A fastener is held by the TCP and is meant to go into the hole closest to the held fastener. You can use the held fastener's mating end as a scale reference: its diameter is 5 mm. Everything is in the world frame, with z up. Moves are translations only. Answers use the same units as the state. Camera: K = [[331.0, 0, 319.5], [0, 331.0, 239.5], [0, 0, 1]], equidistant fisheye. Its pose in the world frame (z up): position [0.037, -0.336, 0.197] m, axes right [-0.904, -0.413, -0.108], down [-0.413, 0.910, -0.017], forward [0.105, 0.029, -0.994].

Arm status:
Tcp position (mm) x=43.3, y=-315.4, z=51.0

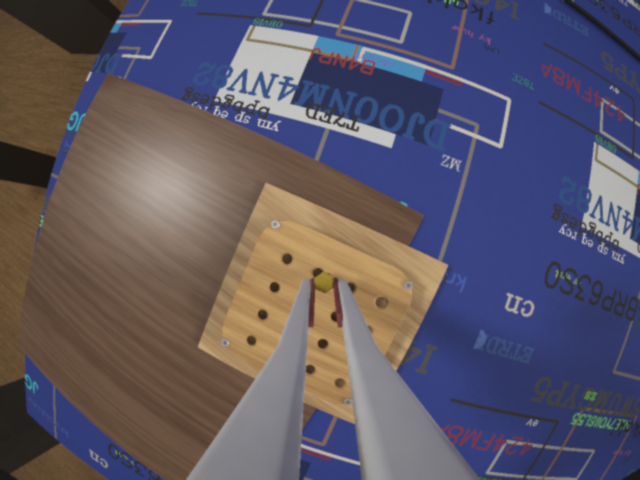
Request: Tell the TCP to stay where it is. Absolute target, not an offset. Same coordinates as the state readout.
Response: x=43.3, y=-315.4, z=51.0
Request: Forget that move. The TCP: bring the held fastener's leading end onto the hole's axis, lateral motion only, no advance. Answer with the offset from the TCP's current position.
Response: x=5.0, y=0.8, z=0.0
